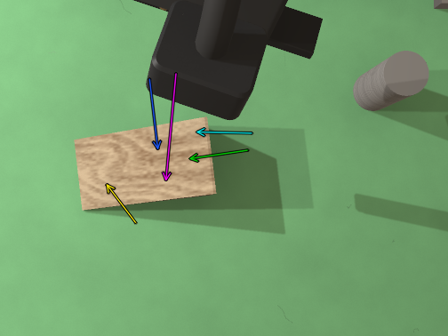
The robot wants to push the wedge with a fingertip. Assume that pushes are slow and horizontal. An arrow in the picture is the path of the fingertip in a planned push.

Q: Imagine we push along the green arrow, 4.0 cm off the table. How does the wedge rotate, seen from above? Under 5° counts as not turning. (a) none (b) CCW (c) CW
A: a
